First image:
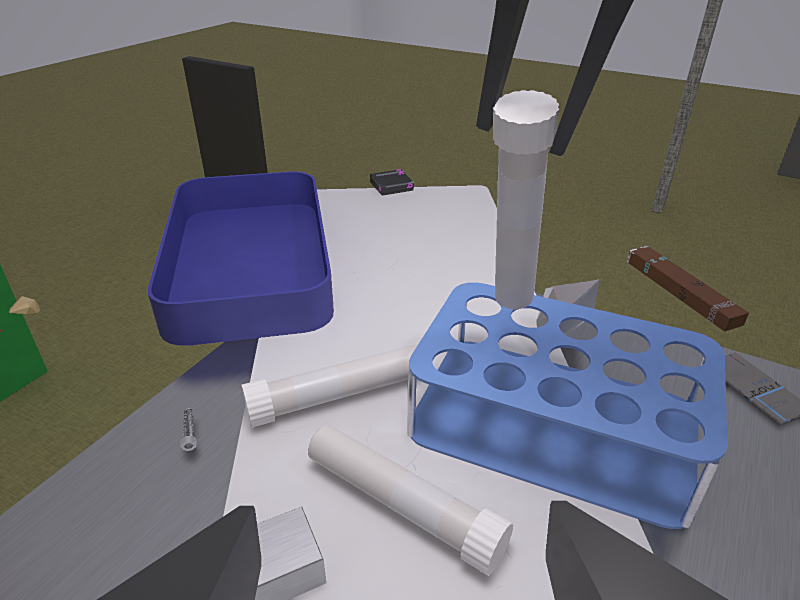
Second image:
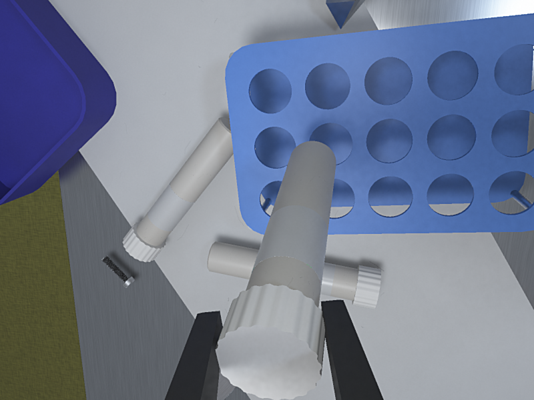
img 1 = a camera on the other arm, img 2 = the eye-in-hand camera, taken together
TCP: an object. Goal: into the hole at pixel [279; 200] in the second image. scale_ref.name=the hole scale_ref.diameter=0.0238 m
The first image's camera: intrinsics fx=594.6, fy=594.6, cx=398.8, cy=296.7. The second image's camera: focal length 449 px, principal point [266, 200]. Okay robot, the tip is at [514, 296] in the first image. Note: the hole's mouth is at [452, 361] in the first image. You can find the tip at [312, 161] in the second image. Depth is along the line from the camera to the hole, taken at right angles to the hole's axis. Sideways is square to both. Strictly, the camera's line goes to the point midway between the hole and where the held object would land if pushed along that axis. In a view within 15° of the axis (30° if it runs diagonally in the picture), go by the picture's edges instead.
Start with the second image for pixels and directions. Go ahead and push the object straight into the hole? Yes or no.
No. Swing the object's rear end 6.9° to the left and 11.7° nearer to the camera, pivoting on its tip. Shift the object 4.9 mm to the left and 37.9 mm further from the camera. Then push it straight in.
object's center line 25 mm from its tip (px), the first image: [516, 264]
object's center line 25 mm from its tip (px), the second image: [307, 186]
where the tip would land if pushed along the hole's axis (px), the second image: [319, 148]
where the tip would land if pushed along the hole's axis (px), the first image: [507, 343]

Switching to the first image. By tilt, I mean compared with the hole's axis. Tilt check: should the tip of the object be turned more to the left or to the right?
left

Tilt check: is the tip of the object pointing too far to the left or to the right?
right
